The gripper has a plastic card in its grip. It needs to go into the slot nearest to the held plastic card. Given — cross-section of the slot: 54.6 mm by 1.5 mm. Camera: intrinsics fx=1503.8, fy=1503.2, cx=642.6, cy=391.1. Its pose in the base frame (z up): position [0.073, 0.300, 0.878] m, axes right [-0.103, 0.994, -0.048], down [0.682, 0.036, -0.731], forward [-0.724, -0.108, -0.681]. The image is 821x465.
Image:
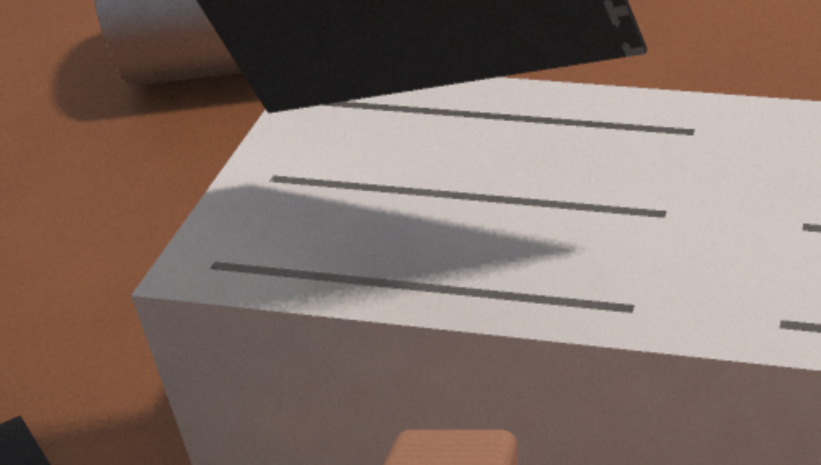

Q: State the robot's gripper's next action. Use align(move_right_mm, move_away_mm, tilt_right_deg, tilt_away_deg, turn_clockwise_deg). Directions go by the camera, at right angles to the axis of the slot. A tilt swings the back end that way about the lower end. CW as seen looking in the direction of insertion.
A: align(-0.2, 1.5, 17, -1, -3)
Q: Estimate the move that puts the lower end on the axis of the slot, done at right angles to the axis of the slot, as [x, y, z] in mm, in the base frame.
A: [-1.4, -0.6, 0.0]
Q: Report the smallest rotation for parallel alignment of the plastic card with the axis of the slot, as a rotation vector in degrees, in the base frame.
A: [-17, -3, 0]
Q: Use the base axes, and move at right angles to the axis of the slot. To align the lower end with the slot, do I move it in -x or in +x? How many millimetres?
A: -x, 1.4 mm
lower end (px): (447, 84)
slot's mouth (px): (463, 196)
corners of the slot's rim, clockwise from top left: (278, 175), (661, 210), (658, 217), (274, 182)
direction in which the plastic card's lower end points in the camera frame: [0.34, 0.67, 0.66]
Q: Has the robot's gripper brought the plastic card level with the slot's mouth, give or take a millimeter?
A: no
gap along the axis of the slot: 17.8 mm
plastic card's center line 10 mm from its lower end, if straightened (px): (435, 11)
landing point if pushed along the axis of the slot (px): (465, 202)
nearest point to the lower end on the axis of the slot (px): (444, 78)
